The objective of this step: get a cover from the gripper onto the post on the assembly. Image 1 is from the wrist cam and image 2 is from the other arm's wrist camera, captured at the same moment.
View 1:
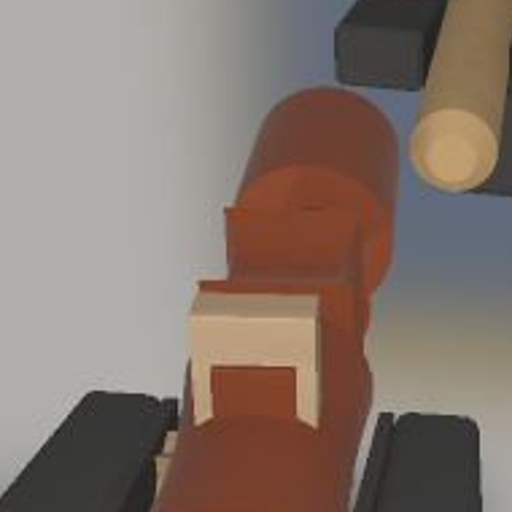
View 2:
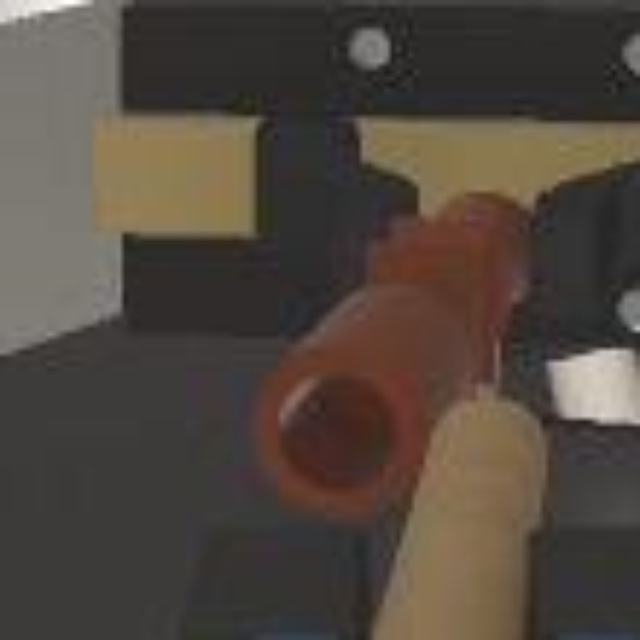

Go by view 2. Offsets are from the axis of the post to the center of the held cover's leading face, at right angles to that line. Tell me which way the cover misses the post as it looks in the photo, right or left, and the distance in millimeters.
Left, 11 millimeters
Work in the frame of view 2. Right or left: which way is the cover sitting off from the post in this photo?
left
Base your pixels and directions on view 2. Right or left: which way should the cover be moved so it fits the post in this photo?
right
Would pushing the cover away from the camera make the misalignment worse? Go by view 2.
Yes
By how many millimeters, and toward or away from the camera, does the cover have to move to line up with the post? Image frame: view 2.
4 mm toward the camera.
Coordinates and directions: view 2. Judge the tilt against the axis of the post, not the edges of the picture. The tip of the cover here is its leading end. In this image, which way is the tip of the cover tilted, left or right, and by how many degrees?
Left, 6 degrees
